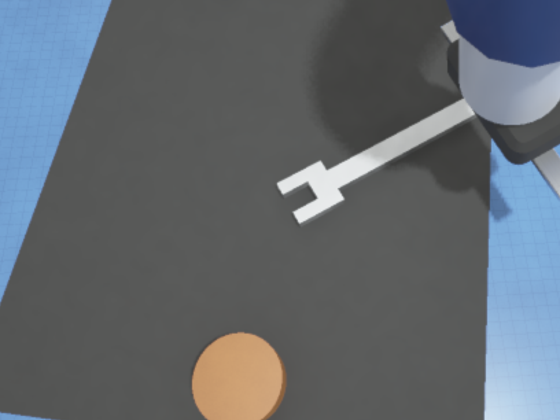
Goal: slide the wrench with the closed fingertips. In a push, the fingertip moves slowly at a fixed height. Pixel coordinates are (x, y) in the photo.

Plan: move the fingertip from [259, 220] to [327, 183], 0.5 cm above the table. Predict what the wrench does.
It slides along with almost no turn.
